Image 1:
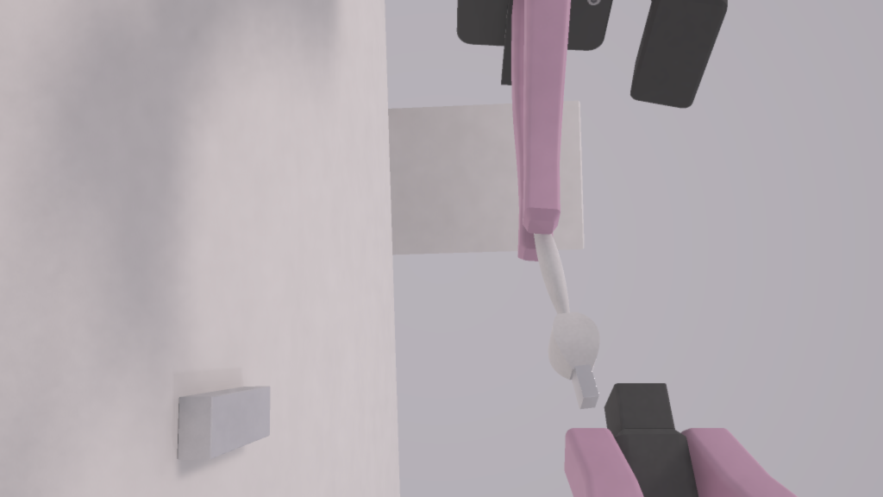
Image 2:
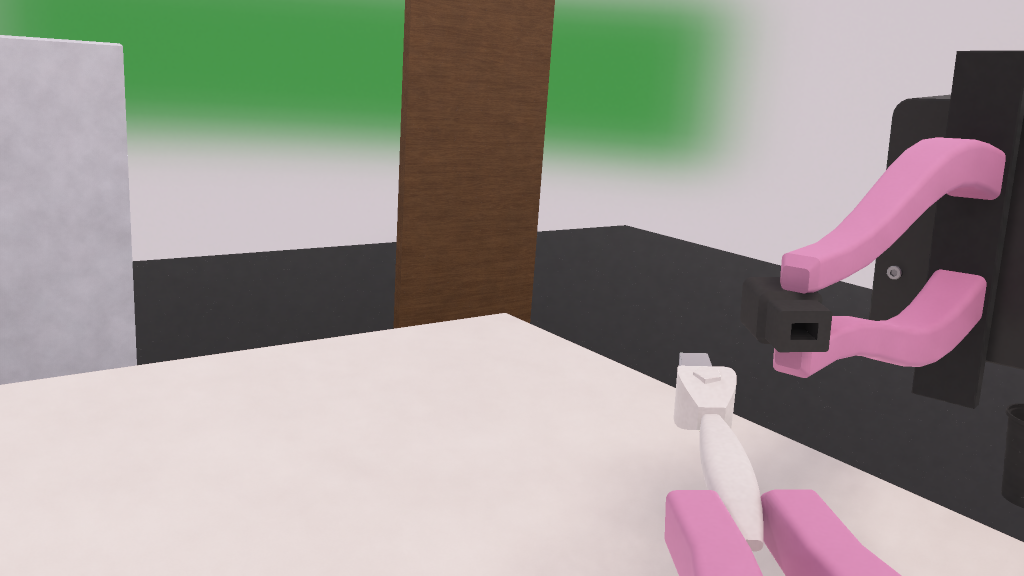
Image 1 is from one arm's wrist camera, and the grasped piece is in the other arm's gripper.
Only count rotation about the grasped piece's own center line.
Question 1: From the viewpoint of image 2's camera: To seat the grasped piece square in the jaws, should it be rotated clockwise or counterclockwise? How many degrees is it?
clockwise, 0.2°
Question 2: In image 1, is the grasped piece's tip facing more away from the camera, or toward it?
toward
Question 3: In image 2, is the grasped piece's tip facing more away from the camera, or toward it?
away
